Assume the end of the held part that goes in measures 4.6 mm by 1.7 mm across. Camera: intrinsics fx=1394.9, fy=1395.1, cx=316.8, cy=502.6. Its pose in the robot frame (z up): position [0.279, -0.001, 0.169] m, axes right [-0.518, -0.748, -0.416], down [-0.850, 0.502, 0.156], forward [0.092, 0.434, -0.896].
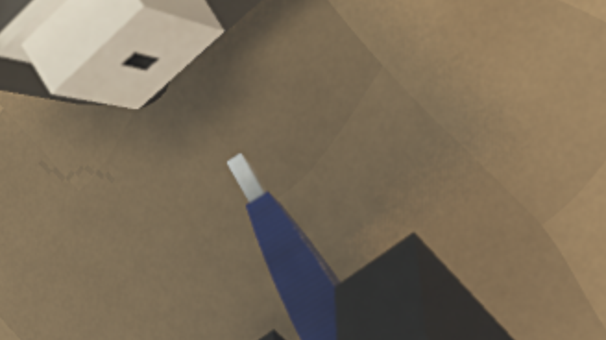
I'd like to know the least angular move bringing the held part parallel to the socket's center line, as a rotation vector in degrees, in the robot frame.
[0, 0, 2]

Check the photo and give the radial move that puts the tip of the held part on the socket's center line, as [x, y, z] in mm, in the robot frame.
[0.0, 2.5, 2.2]

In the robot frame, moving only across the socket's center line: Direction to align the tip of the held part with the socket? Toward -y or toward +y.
+y

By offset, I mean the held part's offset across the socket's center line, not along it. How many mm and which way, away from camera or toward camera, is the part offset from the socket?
1 mm away from the camera.

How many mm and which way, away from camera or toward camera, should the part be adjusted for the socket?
1 mm toward the camera.

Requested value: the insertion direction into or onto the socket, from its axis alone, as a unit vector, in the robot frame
[1.00, 0.00, 0.00]

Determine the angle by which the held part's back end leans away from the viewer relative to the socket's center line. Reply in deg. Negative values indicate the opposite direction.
+1

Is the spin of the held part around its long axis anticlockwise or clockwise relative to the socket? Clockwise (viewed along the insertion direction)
Clockwise

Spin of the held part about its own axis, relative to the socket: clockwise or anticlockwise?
Clockwise

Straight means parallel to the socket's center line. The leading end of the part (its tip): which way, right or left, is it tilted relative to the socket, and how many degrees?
Right, 2°

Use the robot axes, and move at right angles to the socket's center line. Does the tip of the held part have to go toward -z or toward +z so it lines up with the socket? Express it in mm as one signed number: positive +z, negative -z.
+2

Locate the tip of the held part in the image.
(239,162)

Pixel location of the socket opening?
(140,61)

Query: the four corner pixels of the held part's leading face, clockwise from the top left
(226,161), (240,152), (251,162), (237,171)

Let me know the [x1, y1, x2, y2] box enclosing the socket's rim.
[120, 51, 160, 71]

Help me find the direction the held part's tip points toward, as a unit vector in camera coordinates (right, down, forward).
[-0.49, -0.87, 0.07]

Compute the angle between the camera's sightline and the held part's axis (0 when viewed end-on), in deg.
72 deg

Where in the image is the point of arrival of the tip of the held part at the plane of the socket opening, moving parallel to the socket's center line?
(168,48)

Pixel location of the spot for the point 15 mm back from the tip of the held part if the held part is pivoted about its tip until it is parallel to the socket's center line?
(315,285)
